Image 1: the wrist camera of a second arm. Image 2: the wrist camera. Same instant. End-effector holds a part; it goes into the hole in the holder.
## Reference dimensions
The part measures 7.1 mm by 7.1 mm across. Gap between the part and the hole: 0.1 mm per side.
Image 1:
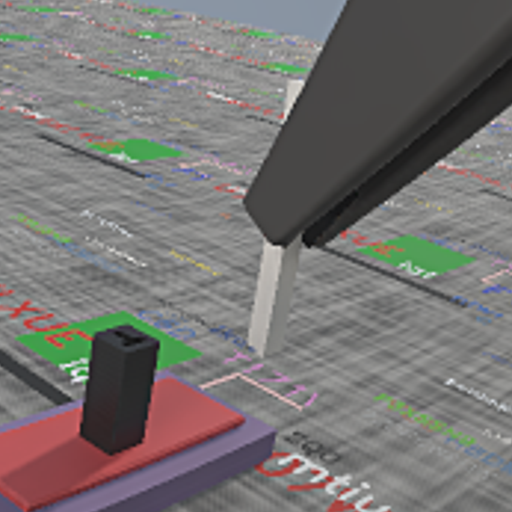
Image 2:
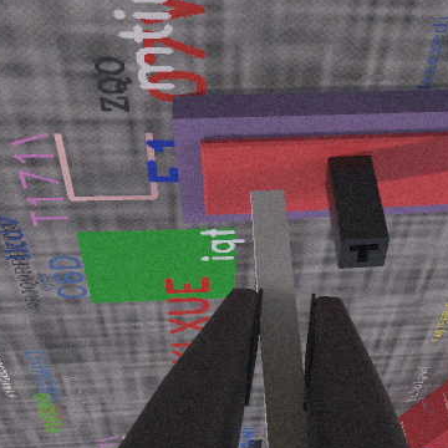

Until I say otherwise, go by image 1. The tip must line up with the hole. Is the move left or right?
Left
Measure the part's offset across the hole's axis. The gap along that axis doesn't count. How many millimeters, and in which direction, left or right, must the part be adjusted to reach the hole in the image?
32.0 mm, left
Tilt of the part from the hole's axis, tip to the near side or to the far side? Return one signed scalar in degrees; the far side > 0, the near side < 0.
0
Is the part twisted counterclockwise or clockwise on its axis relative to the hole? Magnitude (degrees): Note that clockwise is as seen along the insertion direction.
Clockwise, 1°
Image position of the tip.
(260, 348)
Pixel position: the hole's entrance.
(126, 337)
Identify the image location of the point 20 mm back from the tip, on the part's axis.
(275, 270)
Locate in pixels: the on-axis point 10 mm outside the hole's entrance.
(132, 298)
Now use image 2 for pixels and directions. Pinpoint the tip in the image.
(266, 200)
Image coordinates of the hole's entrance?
(363, 253)
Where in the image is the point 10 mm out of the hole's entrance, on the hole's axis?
(369, 287)
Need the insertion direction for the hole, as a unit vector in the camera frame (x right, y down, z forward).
[-0.11, -0.72, 0.68]
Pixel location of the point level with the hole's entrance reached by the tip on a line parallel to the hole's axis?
(266, 200)
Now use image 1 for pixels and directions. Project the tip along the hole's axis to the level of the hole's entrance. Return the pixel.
(260, 349)
